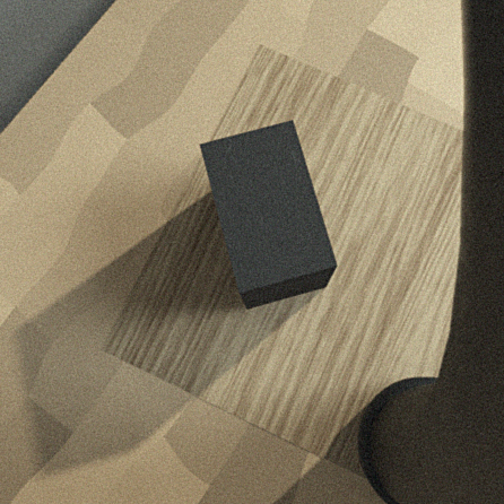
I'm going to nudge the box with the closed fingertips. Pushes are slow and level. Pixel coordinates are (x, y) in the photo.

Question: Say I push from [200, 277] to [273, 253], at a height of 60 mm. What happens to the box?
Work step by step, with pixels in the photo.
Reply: In the photo, it goes mostly right.
The center of mass is at [268, 222]. Projected to the push's height, it's at [267, 214].
The push's line passes below the center of mass.
Pushing right, below the center of mass, turns it counterclockwise.
Answer: It slides, and turns counterclockwise by about 30° (seen from above).
